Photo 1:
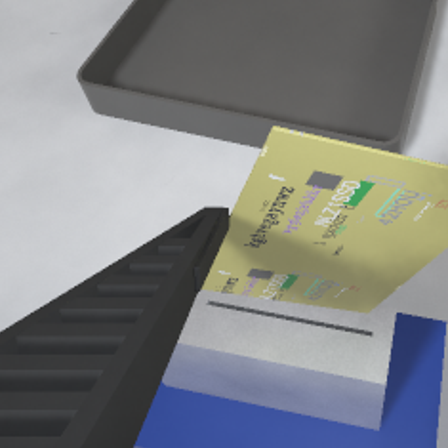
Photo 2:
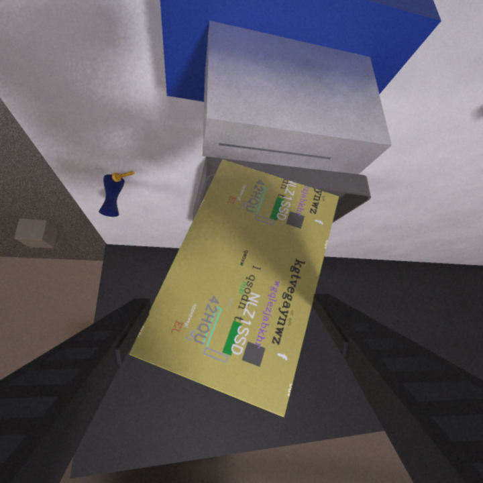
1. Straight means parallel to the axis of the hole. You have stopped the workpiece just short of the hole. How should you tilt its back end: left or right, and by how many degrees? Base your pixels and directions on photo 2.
Right, 20°
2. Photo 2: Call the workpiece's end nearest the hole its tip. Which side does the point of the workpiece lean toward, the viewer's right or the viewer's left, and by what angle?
The viewer's right, 20°
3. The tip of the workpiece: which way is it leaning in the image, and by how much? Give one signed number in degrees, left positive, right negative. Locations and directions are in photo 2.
-20°
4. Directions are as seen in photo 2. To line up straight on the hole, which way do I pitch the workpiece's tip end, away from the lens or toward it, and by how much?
Toward the lens, 8°
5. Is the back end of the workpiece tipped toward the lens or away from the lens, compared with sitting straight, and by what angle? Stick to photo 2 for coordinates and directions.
Toward the lens, 8°
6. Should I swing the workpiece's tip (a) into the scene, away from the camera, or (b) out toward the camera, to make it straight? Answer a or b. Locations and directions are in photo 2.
b
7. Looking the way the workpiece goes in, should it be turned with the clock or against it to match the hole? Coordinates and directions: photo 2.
With it
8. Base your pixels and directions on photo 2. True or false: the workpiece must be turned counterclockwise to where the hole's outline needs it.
False
